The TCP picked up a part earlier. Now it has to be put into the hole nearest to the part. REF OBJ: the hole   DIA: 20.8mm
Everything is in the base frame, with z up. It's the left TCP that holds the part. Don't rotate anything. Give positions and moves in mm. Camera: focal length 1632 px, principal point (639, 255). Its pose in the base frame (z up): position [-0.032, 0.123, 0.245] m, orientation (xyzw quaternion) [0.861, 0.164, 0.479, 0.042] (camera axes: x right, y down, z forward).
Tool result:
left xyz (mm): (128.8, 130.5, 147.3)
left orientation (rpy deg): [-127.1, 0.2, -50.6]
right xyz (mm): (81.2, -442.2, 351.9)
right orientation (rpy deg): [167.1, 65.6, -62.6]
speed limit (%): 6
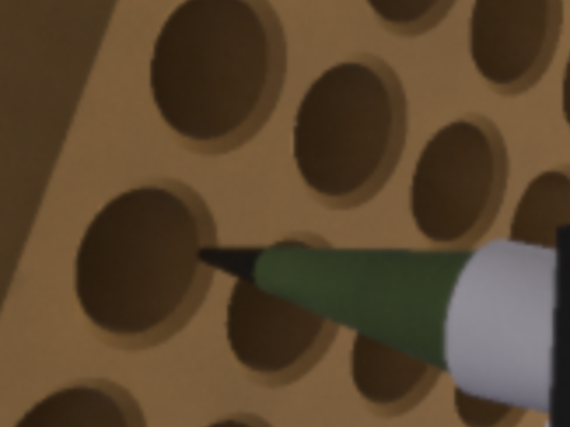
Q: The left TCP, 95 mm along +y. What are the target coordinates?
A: (128.8, 225.5, 147.3)
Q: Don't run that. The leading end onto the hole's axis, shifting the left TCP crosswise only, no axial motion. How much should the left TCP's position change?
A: (3.6, -3.8, 0.0)
